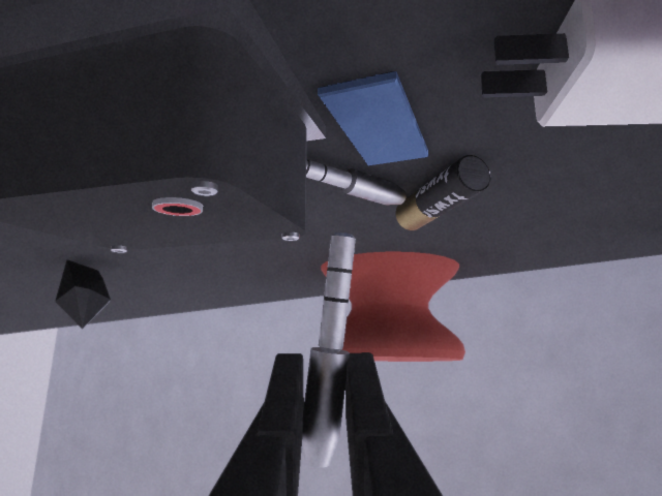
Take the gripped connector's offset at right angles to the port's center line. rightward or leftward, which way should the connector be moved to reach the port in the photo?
leftward
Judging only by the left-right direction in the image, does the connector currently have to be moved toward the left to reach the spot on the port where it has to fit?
Yes
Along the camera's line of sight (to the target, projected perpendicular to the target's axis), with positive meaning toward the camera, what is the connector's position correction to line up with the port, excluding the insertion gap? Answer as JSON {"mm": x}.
{"mm": 8.2}
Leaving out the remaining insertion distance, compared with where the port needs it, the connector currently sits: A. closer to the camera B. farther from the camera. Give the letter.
B
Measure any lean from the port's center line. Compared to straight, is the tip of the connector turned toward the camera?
Yes
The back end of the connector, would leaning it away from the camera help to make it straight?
No
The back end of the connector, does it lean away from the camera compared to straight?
Yes
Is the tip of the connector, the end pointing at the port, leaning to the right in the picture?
Yes
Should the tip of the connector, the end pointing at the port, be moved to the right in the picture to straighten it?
No
